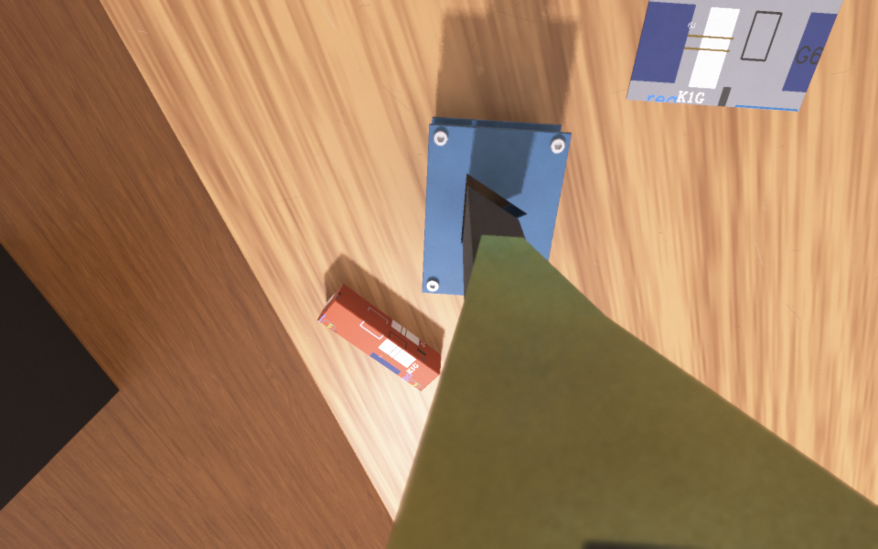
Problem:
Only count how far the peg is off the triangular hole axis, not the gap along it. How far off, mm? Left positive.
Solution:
1.3 mm
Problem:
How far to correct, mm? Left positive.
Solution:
-1.3 mm
